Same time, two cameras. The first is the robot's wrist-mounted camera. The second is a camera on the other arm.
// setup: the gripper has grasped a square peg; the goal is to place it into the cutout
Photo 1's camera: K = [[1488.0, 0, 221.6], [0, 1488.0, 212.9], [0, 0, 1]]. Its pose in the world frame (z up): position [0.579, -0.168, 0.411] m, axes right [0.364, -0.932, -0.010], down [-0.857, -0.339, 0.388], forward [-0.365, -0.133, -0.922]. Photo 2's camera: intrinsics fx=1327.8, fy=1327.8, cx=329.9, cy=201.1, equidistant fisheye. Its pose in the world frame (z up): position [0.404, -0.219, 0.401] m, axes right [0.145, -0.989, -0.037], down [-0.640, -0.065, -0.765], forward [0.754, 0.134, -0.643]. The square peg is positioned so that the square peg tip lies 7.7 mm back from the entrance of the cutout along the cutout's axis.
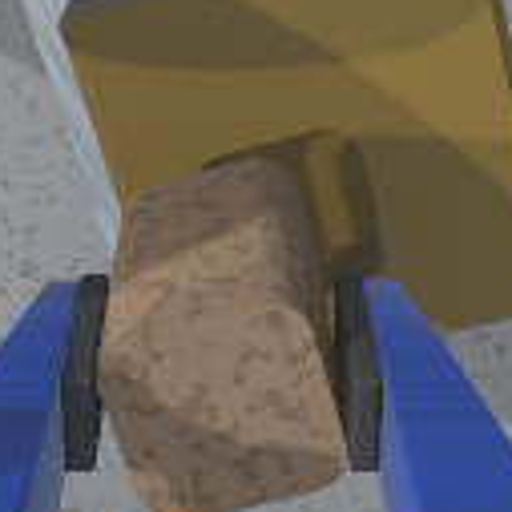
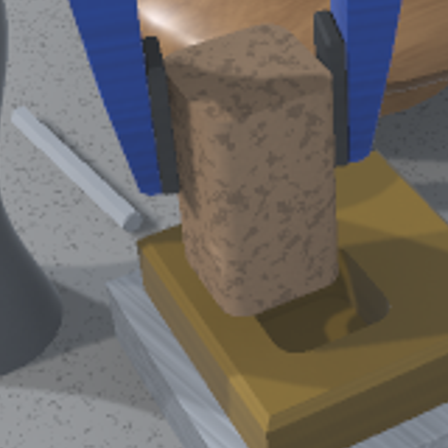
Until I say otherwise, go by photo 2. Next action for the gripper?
Move the square peg 6.4 mm to the right and 0.8 mm away from the viewer. Then slide it straight in.
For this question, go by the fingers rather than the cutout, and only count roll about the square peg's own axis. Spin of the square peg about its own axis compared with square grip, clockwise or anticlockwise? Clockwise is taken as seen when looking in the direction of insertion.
anticlockwise
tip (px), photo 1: (223, 252)
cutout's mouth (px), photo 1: (290, 221)
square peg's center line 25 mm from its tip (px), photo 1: (223, 386)
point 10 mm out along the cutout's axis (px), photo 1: (293, 264)
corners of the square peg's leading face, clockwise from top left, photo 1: (111, 195), (285, 149), (330, 306), (163, 349)
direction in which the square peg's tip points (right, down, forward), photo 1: [0.00, -0.38, 0.92]
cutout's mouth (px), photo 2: (313, 297)
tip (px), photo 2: (261, 262)
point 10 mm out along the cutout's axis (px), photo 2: (309, 241)
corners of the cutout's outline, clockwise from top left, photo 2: (229, 282), (337, 240), (399, 312), (286, 360)
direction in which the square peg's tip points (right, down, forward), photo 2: [0.03, 0.77, 0.64]
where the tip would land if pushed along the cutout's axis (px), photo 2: (265, 305)
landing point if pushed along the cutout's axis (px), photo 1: (223, 219)
